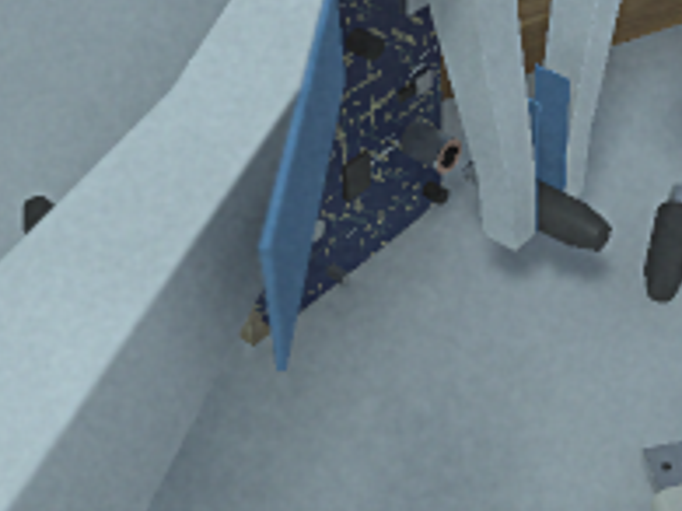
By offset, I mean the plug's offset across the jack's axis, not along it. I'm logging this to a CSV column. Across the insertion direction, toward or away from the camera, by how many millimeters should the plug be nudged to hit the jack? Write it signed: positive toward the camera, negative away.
-3.3

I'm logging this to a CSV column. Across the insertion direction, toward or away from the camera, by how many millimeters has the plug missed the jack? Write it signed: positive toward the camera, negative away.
3.3

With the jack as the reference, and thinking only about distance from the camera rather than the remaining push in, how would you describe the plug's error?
Closer to the camera than the target
